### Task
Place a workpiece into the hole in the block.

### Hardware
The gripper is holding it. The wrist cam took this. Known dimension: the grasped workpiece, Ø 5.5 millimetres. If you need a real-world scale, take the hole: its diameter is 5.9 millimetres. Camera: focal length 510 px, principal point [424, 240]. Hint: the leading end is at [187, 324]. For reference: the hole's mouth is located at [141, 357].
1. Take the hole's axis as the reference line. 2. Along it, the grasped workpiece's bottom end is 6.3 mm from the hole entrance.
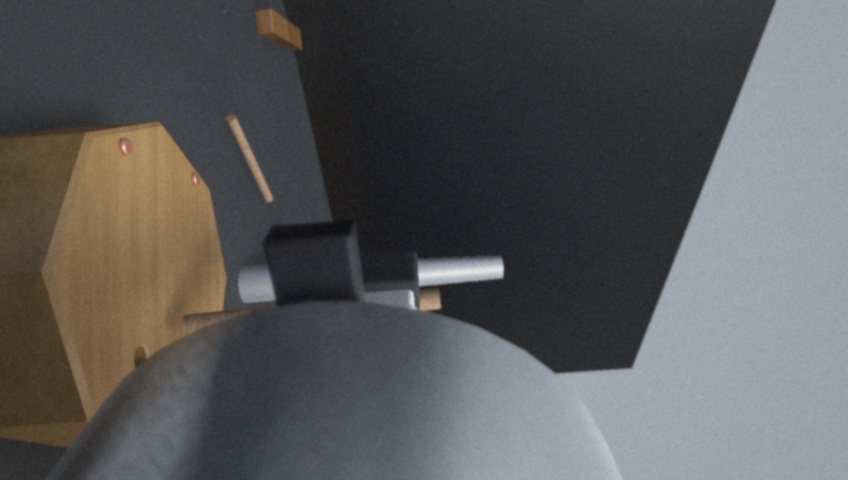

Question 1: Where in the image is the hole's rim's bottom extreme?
[141, 369]

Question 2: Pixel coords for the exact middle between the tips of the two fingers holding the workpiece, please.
[377, 291]

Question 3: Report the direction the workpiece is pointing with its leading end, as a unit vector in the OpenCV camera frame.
[-0.99, 0.10, 0.02]

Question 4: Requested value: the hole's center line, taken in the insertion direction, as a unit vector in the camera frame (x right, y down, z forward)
[-1.00, 0.07, 0.00]

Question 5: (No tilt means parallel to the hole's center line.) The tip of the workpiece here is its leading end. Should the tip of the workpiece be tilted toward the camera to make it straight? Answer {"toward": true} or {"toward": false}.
{"toward": true}

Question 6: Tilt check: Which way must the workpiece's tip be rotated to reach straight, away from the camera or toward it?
The tip must be rotated 2° toward the camera.

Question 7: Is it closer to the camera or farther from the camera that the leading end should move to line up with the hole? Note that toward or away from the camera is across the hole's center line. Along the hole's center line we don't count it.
closer

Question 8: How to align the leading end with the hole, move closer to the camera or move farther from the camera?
closer

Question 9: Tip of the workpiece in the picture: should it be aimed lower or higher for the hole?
higher
